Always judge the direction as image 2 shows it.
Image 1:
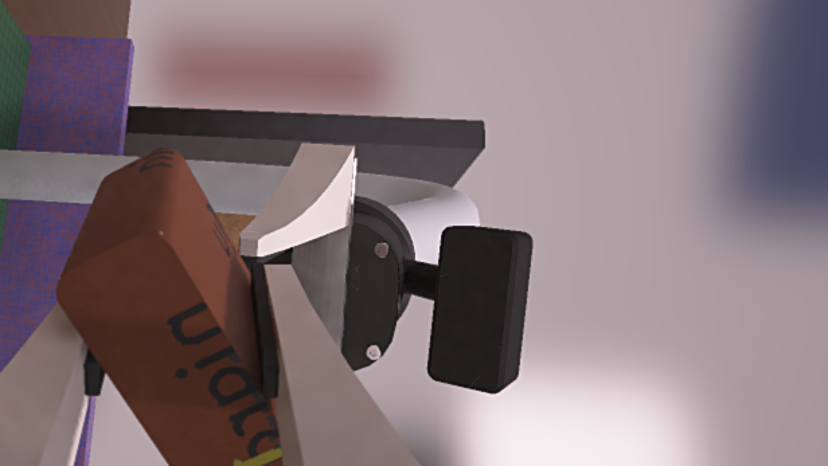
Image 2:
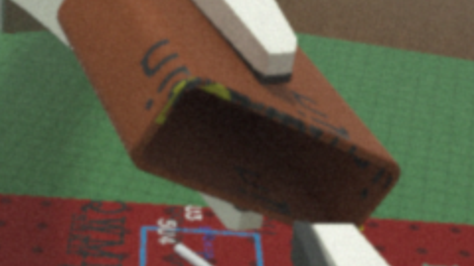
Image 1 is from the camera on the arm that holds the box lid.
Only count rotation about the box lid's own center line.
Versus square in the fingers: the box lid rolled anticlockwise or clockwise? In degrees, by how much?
29 degrees clockwise
